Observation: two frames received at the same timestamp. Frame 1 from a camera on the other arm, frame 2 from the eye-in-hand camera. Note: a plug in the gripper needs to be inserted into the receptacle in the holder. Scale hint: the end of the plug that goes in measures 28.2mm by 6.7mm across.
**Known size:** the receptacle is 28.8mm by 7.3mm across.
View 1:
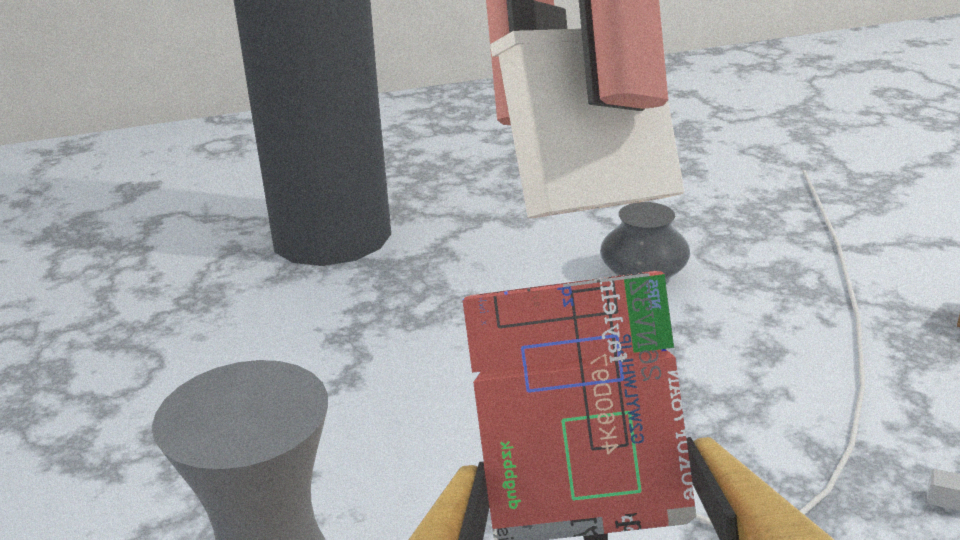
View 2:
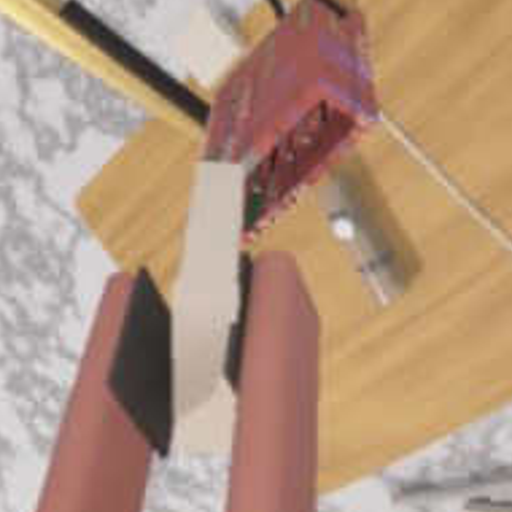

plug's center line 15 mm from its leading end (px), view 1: [592, 116]
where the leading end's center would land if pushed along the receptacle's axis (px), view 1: [617, 277]

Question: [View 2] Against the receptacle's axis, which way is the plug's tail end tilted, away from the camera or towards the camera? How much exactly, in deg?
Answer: 2° towards
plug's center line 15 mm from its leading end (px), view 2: [211, 307]
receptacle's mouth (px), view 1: [562, 283]

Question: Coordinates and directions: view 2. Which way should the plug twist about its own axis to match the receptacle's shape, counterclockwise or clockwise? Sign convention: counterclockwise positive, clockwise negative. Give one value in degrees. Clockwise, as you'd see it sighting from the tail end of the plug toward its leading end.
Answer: -34

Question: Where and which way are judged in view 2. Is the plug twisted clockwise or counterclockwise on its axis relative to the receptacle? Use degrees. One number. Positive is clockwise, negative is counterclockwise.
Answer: -34

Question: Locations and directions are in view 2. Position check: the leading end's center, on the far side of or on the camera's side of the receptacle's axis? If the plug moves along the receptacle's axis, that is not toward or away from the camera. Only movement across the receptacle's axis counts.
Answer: far side
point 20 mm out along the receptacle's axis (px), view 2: [276, 254]
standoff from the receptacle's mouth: 11.8 mm
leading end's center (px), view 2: [218, 239]

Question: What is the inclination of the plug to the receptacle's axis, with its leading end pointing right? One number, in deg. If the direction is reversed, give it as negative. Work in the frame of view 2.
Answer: -1

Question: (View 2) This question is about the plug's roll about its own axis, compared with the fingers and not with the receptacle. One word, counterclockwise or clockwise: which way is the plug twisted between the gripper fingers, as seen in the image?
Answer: clockwise

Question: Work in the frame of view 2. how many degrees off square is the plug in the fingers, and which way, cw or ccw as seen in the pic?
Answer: 21° cw
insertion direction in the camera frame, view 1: [0.13, 0.99, -0.01]
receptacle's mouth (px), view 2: [280, 170]
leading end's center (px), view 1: [608, 205]
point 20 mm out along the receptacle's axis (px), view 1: [546, 166]
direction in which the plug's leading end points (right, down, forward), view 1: [0.18, 0.98, -0.01]
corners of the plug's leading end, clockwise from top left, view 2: [197, 159], [245, 163], [237, 309], [194, 306]
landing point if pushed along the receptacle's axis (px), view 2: [225, 192]
